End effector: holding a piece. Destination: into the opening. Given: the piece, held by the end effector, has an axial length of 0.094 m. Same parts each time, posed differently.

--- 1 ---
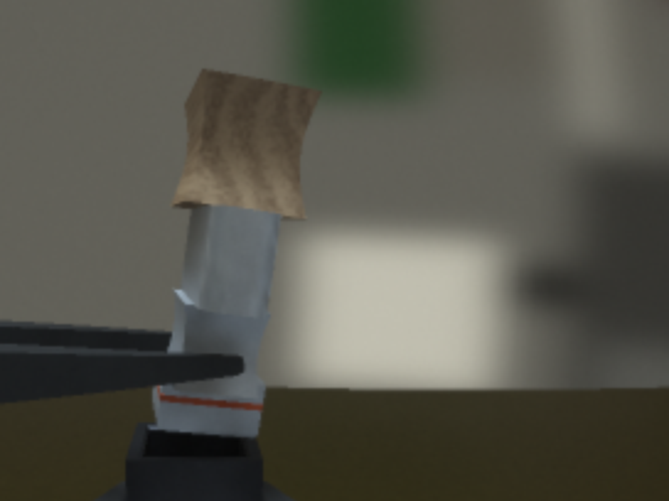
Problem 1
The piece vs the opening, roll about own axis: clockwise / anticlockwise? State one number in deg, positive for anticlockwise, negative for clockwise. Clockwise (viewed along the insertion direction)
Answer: 7
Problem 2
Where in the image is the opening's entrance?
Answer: [194, 440]
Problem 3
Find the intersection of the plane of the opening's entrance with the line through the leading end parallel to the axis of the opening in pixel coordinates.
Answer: [200, 441]

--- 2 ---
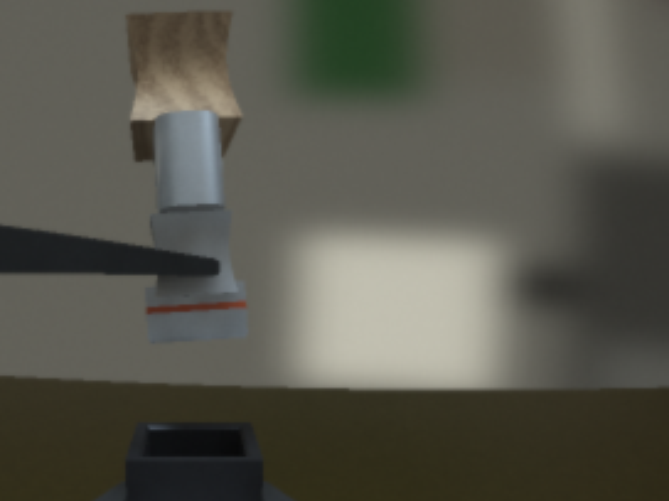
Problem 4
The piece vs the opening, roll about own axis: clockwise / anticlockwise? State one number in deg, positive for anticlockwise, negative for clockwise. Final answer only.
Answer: 4
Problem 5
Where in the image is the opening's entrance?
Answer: [194, 440]
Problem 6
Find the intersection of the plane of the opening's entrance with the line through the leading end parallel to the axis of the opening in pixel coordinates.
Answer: [195, 433]

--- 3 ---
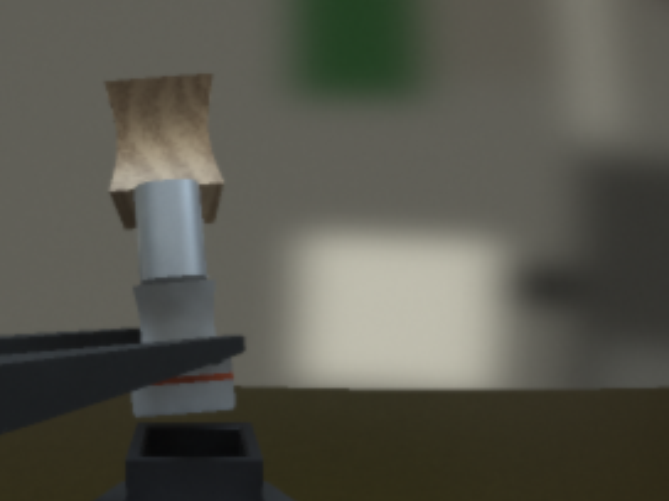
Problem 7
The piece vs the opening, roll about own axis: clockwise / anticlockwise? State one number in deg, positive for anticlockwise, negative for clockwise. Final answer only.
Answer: 2
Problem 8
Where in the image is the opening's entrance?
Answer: [194, 440]
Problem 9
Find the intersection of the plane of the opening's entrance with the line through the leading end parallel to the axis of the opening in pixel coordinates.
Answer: [184, 440]

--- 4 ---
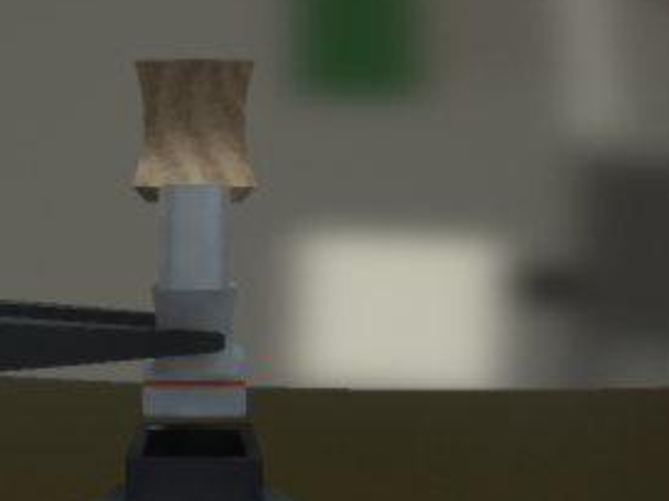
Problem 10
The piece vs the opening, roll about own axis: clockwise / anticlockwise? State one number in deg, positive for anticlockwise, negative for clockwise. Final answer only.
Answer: 0
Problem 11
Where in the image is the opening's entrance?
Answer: [194, 440]
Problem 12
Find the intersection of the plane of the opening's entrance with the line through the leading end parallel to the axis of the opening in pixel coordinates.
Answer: [194, 440]

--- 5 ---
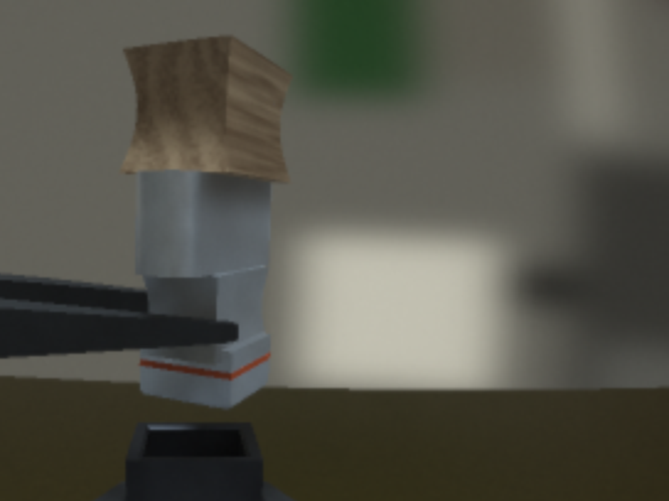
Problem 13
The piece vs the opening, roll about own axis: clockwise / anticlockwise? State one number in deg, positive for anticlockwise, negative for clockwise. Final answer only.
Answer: -28
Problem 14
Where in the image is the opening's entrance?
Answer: [194, 440]
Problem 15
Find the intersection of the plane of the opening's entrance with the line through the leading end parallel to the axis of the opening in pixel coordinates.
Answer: [205, 441]

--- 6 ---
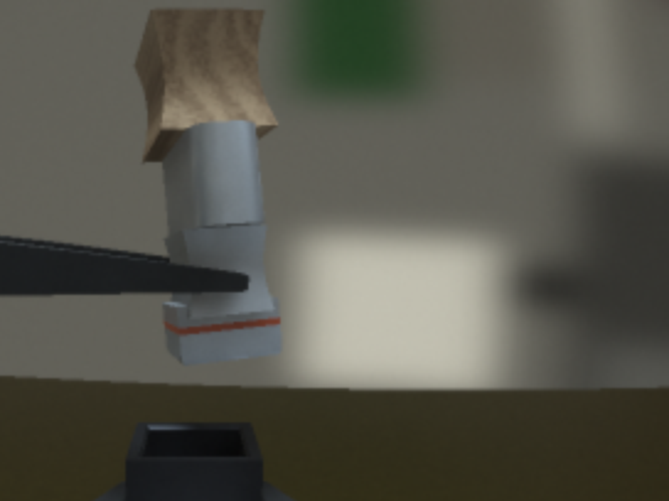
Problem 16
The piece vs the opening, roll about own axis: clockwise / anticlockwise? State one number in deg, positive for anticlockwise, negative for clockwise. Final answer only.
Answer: 11
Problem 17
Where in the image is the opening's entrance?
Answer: [194, 440]
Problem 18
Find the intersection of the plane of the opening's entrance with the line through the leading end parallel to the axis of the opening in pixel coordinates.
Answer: [220, 439]

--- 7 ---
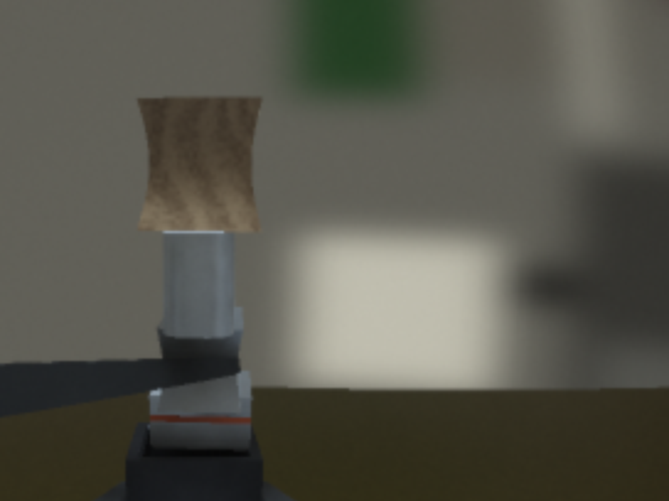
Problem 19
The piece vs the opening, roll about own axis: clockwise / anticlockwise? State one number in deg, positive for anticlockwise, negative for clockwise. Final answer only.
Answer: -4
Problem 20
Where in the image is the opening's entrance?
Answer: [194, 440]
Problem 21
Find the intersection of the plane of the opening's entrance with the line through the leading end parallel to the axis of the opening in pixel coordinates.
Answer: [202, 437]

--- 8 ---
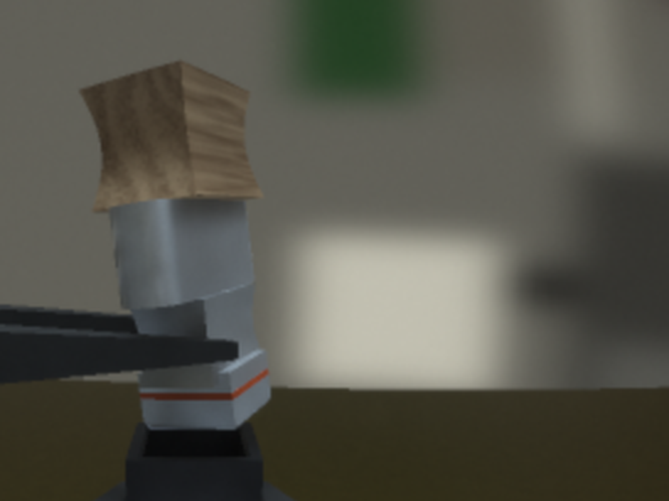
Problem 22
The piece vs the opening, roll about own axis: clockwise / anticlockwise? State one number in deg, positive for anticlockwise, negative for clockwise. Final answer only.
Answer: -27
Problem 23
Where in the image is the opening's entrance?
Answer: [194, 440]
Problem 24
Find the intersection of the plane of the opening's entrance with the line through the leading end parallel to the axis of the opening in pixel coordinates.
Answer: [209, 442]
